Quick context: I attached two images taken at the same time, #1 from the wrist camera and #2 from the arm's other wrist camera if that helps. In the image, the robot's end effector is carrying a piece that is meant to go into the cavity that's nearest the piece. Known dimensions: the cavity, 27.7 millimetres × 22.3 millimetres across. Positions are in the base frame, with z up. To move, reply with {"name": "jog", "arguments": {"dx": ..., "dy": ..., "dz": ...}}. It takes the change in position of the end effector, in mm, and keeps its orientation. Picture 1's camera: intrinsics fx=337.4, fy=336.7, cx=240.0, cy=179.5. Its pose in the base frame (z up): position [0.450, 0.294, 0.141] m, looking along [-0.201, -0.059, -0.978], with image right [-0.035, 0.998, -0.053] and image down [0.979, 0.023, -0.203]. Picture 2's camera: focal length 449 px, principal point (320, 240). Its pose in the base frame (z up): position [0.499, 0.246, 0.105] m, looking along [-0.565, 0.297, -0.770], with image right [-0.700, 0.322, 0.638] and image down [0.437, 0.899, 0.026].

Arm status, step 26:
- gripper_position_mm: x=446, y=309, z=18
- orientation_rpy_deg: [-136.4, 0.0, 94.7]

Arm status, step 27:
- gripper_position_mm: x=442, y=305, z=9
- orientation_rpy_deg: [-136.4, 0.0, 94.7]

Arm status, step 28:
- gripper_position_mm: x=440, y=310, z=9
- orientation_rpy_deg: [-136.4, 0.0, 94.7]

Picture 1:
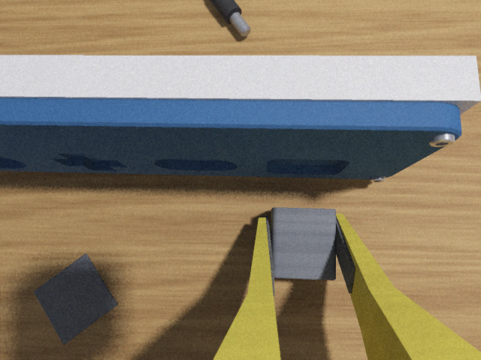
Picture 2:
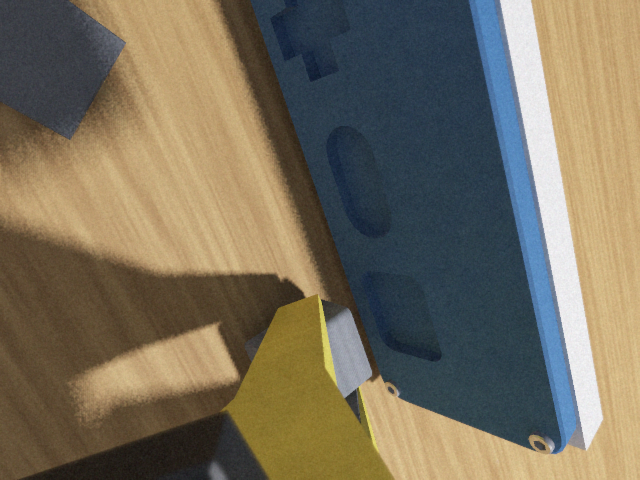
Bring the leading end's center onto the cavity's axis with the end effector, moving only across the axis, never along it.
{"name": "jog", "arguments": {"dx": 0, "dy": 0, "dz": 10}}
